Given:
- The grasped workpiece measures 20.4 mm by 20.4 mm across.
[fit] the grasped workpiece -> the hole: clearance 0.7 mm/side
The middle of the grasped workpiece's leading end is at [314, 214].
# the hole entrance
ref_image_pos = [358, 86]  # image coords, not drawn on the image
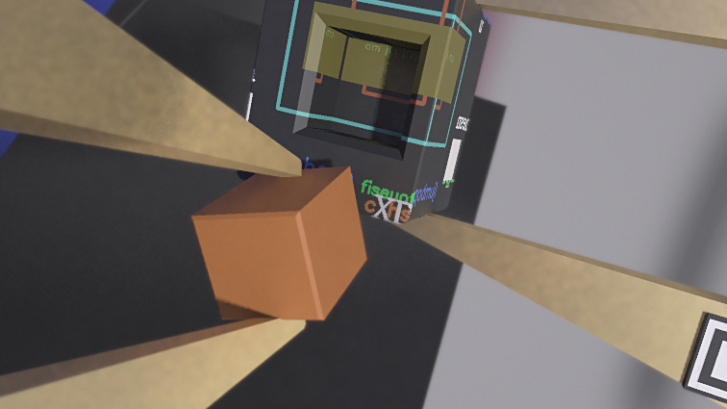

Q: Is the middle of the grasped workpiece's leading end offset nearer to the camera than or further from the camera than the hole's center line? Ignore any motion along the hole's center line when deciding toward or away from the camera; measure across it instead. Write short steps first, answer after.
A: Leading end at [314, 214], hole at [358, 86]
Gap along the axis ≈ 5.6 mm
Pushed straight in, it lands at [325, 212]
Its miss has a component of 31.4 px further from the camera
Scale that way ≈ 4.33 px/mm
Offset = 31.4 / 4.33 = 7.3 mm
Final answer: Further
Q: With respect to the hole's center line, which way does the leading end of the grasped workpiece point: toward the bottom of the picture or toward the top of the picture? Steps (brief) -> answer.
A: Leading end at [314, 214]
20 mm back along its center line: [271, 255]
If it were straight, that would be at [265, 224]
The difference has a component of 31.0 px toward the bottom of the picture
At about 5.51 px/mm, that's 31.0 / 5.51 = 5.6 mm
Its rear end leans asin(5.6 / 20) = 16° that way, so its leading end points toward the top of the picture
Final answer: Up
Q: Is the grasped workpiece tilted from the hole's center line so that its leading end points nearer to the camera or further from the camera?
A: Further
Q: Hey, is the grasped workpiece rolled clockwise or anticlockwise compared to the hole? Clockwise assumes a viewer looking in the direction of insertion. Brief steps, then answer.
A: Across its leading end, its midline runs from [304, 171] to [322, 256]
Matched to the hole, that would run from [317, 172] to [310, 254]
So it's rolled about 17° anticlockwise
Final answer: Anticlockwise
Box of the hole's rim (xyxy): [302, 23, 419, 149]
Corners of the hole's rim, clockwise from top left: [322, 23], [419, 42], [396, 149], [302, 126]
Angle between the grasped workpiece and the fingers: 23 deg
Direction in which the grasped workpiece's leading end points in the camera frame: [0.24, -0.40, 0.89]
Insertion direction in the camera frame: [0.28, -0.12, 0.95]
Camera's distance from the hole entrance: 13.1 cm
